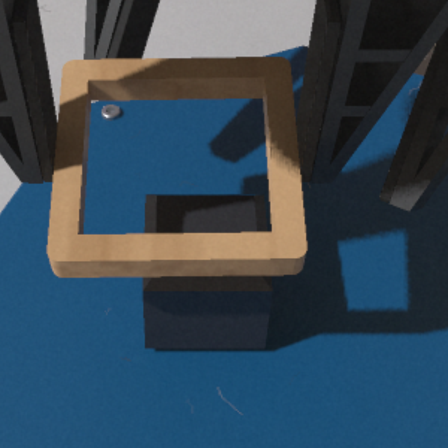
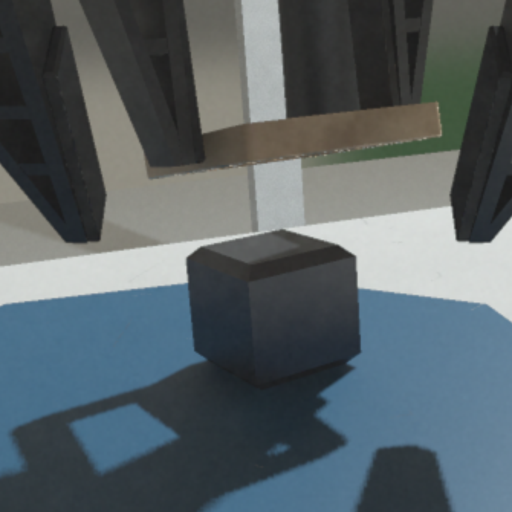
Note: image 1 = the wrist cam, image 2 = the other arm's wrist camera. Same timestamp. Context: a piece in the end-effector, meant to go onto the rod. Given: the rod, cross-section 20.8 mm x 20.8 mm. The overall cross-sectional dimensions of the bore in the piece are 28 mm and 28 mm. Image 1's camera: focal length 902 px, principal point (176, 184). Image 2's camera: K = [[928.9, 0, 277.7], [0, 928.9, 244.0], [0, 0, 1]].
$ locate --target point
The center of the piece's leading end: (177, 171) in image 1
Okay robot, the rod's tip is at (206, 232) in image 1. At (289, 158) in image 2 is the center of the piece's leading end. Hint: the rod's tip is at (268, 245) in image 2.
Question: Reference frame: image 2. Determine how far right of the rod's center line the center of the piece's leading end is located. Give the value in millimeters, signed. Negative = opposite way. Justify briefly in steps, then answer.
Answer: Bottom at (289, 158), rod at (268, 245)
Gap along the axis ≈ 14.0 mm
Pushed straight on, it lands at (294, 240)
Its miss has a component of 26.9 px right
Scale that way ≈ 5.97 px/mm
Offset = 26.9 / 5.97 = 4.5 mm
So: +4.5
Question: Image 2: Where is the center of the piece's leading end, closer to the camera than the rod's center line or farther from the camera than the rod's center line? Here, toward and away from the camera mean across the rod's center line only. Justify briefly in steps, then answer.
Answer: Image 2: bottom at (289, 158), rod at (268, 245)
Image 1: bottom at (177, 171), rod at (206, 232)
Let g be the gap along the axis, d the offset away from image 2's camera, and s the offset to the right in image 2
s ≈ 4.5 mm
In image 2 it looks 14.0 mm out along the axis: 0.97 g + 0.24 d = 14.0
In image 1 it looks 9.3 mm out along the axis: 0.64 g - 0.67 d + 0.38 s = 9.3
Solving: g = 13.9 mm, d = 2.0 mm
So: Farther
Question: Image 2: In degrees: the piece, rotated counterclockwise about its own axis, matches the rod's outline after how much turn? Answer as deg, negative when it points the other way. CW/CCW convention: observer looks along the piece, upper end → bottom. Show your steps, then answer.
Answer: Across its bottom, its midline runs from (191, 172) to (376, 146)
Matched to the rod, that would run from (191, 172) to (376, 146)
So it's rolled about 0°
So: 0
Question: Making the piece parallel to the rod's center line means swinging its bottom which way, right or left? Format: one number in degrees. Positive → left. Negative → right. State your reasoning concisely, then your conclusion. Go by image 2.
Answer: Bottom at (289, 158)
10 mm back along its center line: (280, 98)
If it were straight, that would be at (285, 97)
The difference has a component of 4.7 px left
At about 6.13 px/mm, that's 4.7 / 6.13 = 0.8 mm
Its upper end leans asin(0.8 / 10) = 5° that way, so its bottom points right
So: +5
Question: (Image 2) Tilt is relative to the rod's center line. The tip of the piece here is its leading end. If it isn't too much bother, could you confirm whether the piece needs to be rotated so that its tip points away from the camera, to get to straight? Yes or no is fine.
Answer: Yes
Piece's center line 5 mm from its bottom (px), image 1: (176, 153)
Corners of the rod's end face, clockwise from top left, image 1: (156, 195), (254, 195), (260, 273), (154, 273)
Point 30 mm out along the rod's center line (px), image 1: (211, 97)
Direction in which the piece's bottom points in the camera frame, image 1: [0.02, 0.53, 0.84]
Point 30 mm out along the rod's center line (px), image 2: (255, 62)
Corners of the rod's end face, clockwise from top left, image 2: (200, 246), (282, 228), (338, 244), (251, 264)
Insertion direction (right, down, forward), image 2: [0.07, 0.97, 0.24]
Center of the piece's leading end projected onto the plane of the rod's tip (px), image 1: (177, 229)
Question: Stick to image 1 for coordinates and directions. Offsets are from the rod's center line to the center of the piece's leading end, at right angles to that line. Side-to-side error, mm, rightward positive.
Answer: -4.8 mm
